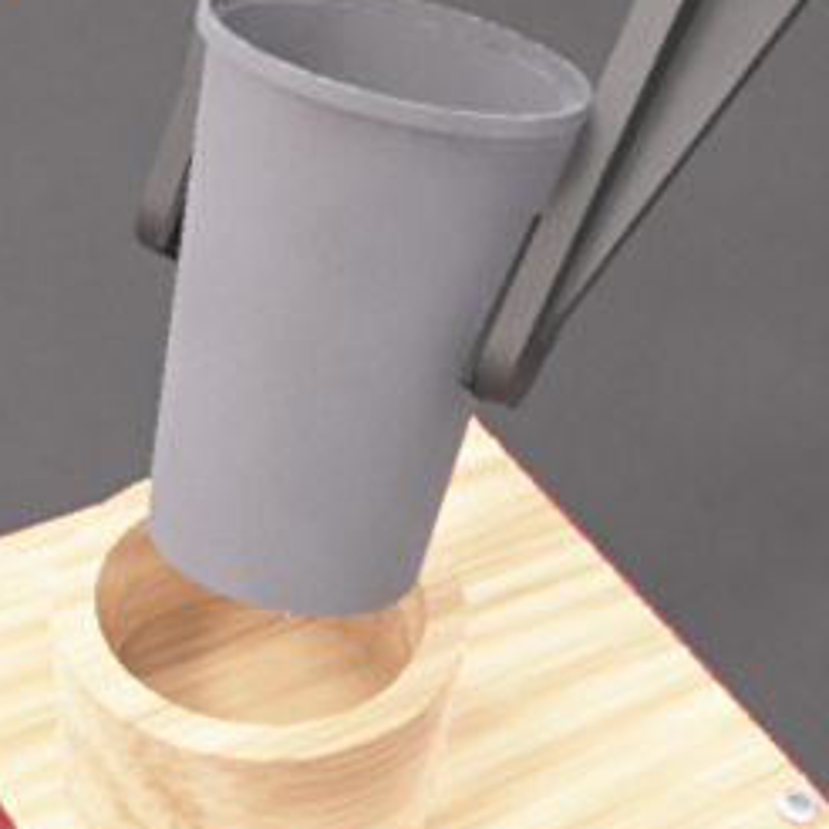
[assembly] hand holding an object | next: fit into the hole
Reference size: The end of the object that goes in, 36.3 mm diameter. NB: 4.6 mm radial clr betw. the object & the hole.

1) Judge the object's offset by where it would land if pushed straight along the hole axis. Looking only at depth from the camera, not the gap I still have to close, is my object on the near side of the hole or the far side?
It's on the near side.
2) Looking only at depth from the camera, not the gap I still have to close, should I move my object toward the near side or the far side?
Toward the far side.
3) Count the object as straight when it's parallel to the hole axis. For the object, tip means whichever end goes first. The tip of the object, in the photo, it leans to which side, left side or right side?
left
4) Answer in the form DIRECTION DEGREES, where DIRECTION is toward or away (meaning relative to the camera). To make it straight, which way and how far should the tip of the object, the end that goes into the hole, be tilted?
away 15
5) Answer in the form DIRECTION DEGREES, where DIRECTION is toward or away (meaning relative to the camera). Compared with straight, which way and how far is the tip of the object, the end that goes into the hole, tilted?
toward 15
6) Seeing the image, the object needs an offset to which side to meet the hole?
The left
